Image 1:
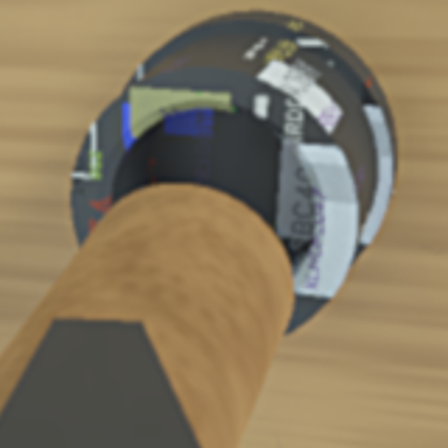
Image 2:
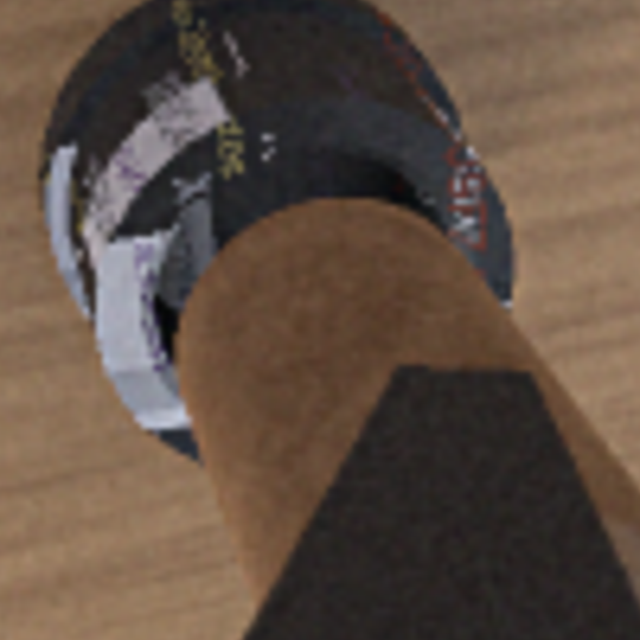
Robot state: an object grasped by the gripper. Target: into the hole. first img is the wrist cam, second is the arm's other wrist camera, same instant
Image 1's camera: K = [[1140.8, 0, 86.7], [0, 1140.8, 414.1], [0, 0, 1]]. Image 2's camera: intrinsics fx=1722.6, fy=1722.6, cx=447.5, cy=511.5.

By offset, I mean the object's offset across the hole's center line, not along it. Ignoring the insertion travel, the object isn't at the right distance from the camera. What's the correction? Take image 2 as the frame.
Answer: Move it farther from the camera.
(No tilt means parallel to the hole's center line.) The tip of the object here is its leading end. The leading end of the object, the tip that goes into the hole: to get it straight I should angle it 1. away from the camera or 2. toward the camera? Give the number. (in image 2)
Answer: 2
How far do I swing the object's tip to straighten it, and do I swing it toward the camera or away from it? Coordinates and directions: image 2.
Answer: 5°, toward the camera
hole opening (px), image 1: (207, 217)
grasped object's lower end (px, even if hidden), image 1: (190, 277)
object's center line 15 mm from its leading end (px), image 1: (160, 330)
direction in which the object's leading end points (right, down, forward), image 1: [0.33, -0.56, 0.76]
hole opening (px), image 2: (312, 301)
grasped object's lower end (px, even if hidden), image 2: (329, 340)
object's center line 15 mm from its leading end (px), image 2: (367, 411)
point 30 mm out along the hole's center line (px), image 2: (389, 462)
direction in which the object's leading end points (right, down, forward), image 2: [-0.28, -0.50, 0.82]
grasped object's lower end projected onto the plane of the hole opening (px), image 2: (296, 270)
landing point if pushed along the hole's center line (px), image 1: (215, 242)
